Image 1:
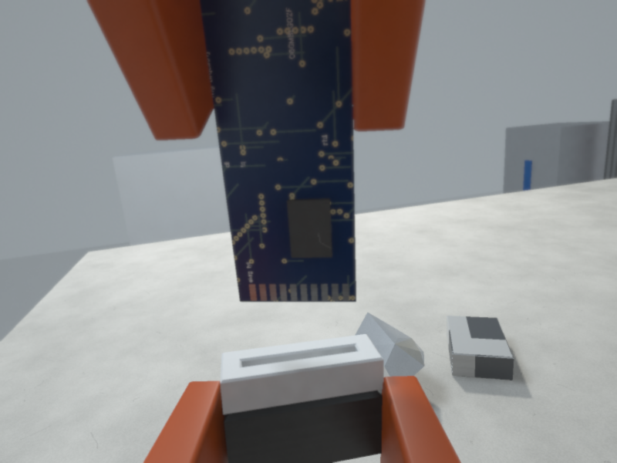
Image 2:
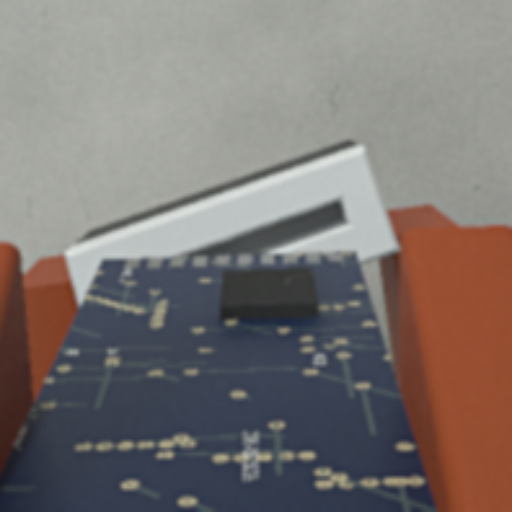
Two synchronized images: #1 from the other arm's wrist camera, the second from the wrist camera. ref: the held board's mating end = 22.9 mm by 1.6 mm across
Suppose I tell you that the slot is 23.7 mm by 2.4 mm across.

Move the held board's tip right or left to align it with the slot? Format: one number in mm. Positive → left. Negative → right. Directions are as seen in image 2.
0
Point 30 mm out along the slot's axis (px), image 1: (293, 209)
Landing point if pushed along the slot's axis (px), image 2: (231, 248)
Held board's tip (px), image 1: (297, 300)
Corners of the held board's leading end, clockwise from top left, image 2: (102, 258), (355, 250), (356, 268), (103, 277)
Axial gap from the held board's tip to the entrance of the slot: 12 mm

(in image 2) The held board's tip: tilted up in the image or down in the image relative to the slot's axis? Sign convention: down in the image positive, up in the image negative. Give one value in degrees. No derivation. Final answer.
-6

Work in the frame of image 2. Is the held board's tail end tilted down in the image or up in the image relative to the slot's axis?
Down
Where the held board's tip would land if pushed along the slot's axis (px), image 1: (300, 353)
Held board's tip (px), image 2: (229, 263)
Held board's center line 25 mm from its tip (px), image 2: (222, 348)
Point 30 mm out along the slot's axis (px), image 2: (228, 299)

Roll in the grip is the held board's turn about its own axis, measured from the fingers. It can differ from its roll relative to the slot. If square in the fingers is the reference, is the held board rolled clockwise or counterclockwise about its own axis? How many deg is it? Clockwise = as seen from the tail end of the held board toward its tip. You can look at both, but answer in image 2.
0°
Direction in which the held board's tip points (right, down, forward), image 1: [0.05, 0.94, 0.34]
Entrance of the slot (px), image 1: (300, 354)
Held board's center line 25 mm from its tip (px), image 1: (288, 175)
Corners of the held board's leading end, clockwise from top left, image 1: (241, 298), (356, 298), (356, 302), (239, 302)
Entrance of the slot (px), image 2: (232, 252)

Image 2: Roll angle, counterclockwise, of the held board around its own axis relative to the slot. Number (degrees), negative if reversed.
-17

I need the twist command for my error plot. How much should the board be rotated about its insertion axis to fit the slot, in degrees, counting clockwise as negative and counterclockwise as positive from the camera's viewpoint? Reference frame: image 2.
17°

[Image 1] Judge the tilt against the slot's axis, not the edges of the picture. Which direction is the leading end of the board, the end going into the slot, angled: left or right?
right
